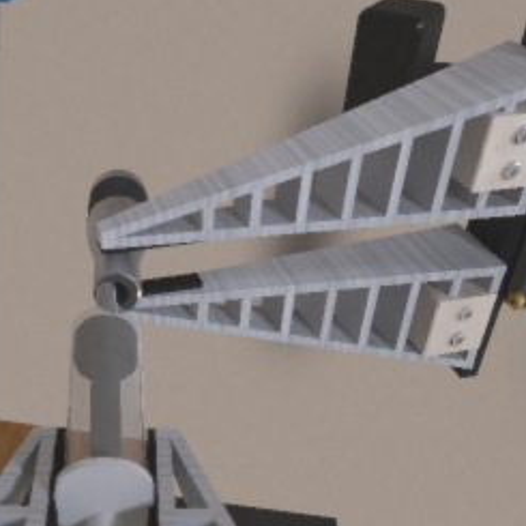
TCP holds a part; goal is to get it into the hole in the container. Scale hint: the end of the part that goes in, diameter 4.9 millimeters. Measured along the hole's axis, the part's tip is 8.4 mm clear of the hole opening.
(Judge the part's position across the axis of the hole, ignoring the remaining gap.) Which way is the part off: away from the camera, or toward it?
toward

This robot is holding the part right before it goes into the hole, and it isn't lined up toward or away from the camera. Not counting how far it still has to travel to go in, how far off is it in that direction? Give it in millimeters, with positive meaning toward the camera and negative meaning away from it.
+6 mm

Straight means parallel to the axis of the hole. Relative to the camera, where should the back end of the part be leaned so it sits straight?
Toward the camera

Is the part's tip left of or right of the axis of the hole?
left

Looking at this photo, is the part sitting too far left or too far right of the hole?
It's sitting too far left.

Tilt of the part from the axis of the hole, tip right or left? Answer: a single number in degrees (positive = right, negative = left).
-1

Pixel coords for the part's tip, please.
(106, 289)

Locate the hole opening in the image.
(116, 294)

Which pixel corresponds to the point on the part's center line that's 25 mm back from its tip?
(105, 369)

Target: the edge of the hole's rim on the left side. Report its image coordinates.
(103, 293)

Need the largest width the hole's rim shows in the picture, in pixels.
26

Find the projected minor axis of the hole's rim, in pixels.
23

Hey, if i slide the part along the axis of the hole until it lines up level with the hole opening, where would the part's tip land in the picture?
(106, 269)

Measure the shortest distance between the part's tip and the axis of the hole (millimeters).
7
